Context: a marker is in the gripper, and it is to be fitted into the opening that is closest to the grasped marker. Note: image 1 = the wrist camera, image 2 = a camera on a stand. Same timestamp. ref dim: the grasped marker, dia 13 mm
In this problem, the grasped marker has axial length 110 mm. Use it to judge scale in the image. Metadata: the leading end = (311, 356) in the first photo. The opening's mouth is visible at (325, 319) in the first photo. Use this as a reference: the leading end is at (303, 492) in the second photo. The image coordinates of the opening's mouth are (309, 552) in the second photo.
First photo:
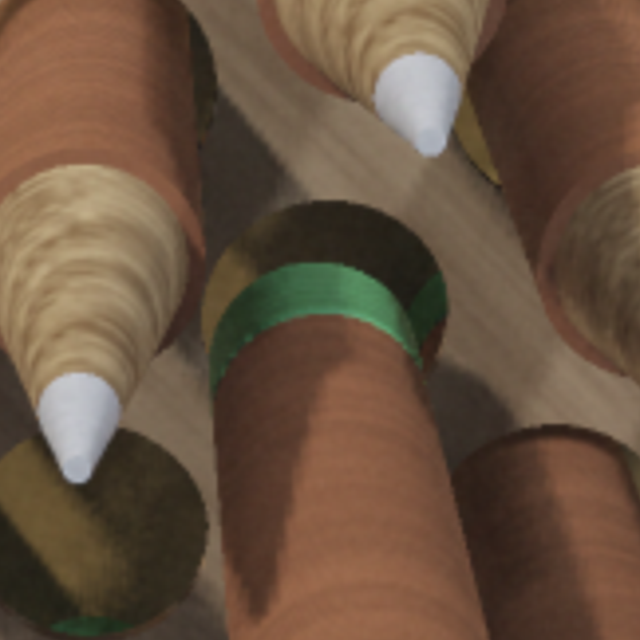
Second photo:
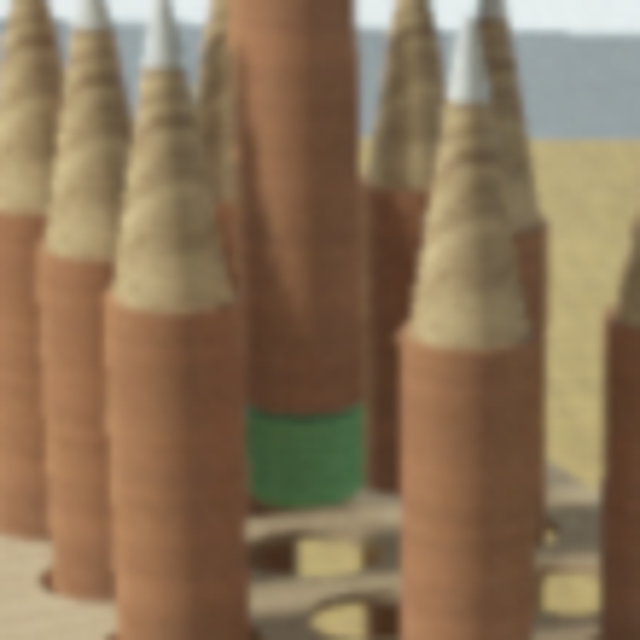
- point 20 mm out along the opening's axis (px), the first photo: (343, 425)
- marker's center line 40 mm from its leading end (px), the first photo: (351, 607)
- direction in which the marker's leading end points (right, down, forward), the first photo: [0.05, -0.42, 0.91]
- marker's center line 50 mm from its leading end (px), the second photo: (295, 40)
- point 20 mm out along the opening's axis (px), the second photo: (306, 381)
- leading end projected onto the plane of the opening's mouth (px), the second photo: (304, 556)
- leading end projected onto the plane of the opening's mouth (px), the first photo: (306, 318)
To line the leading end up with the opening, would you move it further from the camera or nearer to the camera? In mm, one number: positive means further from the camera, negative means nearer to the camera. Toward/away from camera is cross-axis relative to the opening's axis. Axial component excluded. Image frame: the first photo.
+0.3
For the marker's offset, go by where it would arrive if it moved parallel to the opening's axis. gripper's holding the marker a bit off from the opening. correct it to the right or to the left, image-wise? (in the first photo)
to the right
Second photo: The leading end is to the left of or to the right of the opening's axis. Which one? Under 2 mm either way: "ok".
ok
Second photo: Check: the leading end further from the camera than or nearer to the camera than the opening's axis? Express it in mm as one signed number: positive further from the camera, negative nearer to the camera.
-1.1
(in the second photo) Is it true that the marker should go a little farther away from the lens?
Yes
